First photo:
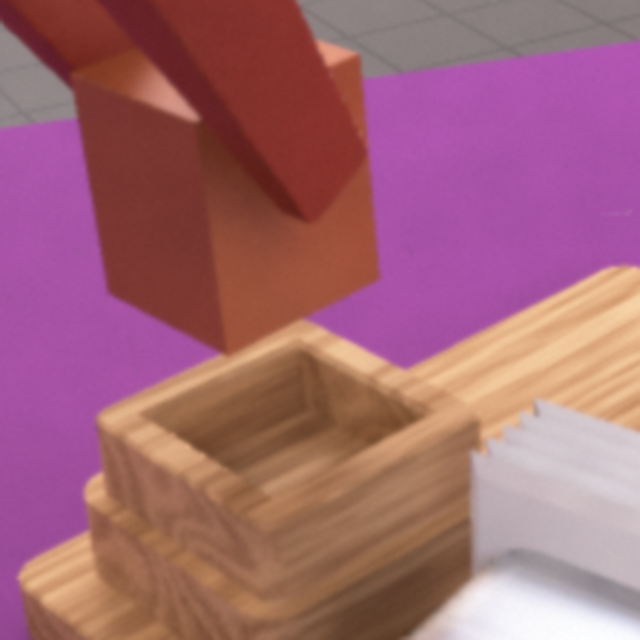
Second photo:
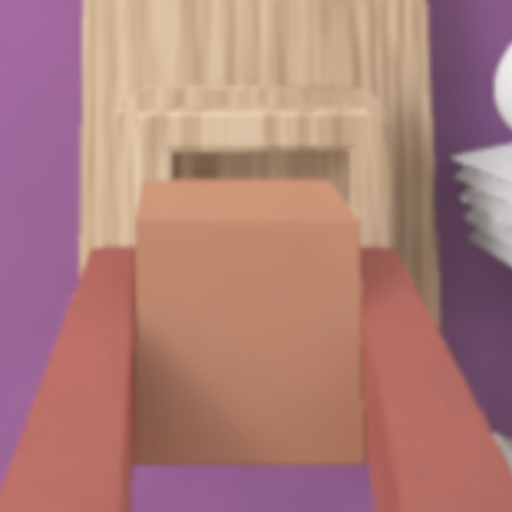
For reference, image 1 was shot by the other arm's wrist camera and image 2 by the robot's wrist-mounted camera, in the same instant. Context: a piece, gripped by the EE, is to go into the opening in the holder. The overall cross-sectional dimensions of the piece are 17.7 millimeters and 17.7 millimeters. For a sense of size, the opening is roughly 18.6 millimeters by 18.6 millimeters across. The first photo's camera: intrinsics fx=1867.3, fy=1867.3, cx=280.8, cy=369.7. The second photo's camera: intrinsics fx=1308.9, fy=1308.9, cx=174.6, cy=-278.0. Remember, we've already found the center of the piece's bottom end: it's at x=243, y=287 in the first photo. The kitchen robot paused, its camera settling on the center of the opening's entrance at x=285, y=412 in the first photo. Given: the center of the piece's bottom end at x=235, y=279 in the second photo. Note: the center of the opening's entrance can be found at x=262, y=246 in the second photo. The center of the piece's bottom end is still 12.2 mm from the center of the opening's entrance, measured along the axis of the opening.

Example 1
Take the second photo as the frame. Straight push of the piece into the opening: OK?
Not yet. Move the piece 3.7 mm right and 1.0 mm toward the top of the picture. Then slide it straight in.
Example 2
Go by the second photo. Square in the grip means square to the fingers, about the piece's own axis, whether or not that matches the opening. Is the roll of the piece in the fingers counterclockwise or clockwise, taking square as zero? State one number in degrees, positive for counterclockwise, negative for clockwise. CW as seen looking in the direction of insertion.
0
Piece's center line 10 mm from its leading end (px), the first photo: x=229, y=188
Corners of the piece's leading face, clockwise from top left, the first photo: x=108, y=294, x=256, y=225, x=380, y=280, x=227, y=358
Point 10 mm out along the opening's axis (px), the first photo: x=279, y=318
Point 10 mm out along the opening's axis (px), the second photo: x=272, y=263
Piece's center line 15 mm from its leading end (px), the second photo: x=244, y=319
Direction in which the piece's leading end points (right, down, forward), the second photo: [0.00, 0.20, 0.98]
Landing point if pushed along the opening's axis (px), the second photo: x=227, y=256
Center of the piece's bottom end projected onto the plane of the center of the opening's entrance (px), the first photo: x=252, y=402
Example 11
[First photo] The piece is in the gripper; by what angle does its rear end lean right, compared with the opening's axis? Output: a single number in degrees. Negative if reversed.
-2
